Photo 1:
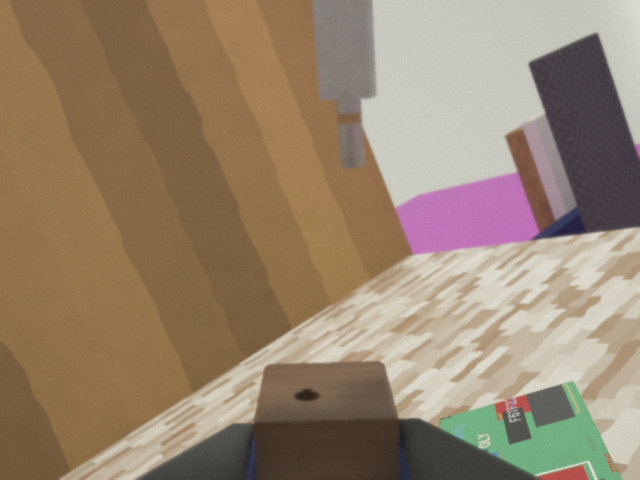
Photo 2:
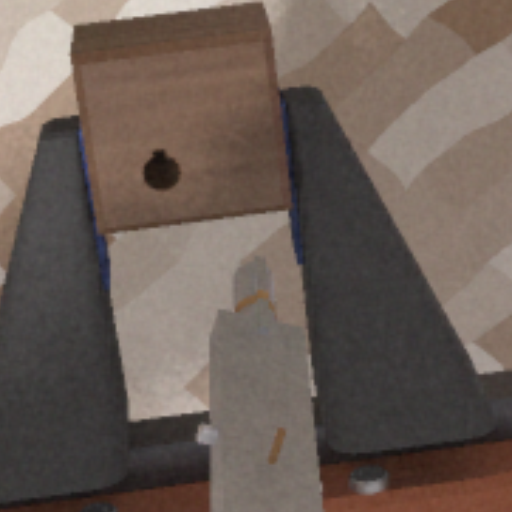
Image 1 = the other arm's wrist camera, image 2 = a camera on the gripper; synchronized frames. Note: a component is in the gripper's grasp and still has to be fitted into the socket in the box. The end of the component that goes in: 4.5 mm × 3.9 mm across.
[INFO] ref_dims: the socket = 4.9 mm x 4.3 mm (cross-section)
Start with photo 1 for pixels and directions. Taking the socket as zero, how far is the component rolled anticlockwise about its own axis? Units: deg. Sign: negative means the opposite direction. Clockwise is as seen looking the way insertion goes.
-22
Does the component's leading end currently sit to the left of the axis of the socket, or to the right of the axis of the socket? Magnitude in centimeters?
0.84 cm right
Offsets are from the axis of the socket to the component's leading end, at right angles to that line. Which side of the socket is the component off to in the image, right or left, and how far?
Right, 8.4 mm
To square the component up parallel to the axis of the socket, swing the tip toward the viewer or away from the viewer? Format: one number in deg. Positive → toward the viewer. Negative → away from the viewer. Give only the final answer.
+8
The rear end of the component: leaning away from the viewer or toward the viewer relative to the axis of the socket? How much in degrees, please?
8° toward
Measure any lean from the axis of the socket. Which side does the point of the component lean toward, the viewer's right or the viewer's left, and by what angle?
The viewer's right, 3°
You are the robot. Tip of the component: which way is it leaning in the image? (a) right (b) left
a
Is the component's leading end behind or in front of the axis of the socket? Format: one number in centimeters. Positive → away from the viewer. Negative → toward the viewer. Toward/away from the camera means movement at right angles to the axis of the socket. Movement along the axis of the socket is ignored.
+0.04
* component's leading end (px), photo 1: (352, 165)
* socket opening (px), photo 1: (306, 395)
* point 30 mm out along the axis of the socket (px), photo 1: (300, 220)
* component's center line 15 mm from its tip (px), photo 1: (346, 67)
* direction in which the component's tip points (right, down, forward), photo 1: [0.07, 0.94, 0.33]
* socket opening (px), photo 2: (161, 173)
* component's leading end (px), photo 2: (253, 278)
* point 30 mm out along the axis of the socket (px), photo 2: (165, 262)
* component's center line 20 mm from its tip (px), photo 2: (259, 389)
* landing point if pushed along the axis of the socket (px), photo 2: (233, 161)
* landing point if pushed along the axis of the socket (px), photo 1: (356, 392)
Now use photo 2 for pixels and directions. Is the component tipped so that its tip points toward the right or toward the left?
Its tip points toward the right.
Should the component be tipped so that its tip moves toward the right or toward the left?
Its tip should move toward the left.
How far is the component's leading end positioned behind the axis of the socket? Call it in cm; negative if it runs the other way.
-0.06
